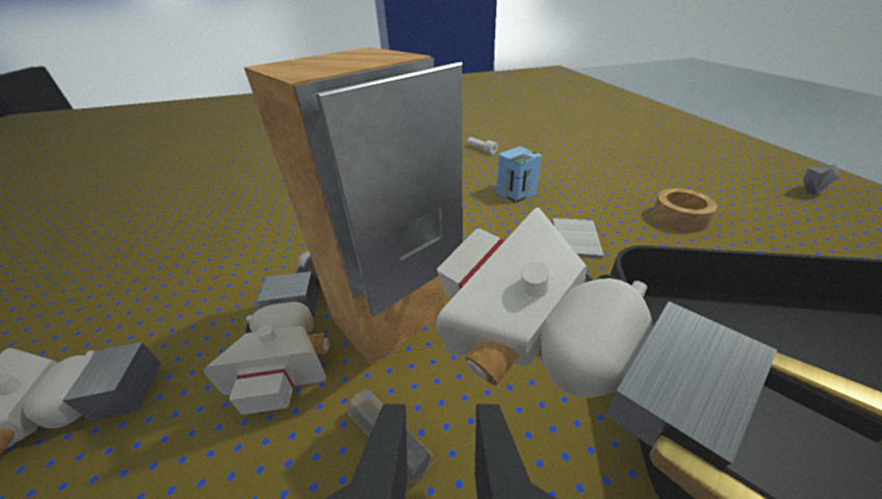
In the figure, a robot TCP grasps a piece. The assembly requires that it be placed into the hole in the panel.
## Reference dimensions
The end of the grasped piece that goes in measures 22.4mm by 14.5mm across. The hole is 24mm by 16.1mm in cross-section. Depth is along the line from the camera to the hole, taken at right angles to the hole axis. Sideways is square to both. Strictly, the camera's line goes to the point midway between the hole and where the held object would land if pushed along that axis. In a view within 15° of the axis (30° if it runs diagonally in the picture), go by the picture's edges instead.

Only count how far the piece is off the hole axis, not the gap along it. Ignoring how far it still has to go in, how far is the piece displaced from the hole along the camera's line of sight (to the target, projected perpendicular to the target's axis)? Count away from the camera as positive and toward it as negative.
-5 mm
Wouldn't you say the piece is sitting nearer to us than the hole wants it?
Yes
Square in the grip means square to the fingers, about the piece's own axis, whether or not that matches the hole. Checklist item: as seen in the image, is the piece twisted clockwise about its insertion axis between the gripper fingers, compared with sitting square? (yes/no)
No
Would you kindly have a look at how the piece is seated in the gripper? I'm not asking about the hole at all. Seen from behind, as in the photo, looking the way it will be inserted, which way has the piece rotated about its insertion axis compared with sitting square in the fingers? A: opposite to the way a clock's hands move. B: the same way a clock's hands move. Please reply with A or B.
A
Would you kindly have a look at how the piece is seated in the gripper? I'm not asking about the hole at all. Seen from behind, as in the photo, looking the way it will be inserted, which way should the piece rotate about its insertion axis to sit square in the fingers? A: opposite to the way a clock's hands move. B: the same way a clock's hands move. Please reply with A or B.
B
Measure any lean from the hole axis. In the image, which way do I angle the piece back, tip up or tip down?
Tip up
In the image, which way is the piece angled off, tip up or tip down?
Tip down
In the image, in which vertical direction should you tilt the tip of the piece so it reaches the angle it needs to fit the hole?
Up
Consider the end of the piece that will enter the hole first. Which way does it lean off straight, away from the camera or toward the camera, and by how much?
Toward the camera, 3°
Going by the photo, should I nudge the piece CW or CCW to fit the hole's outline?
Nudge it 15° CW.
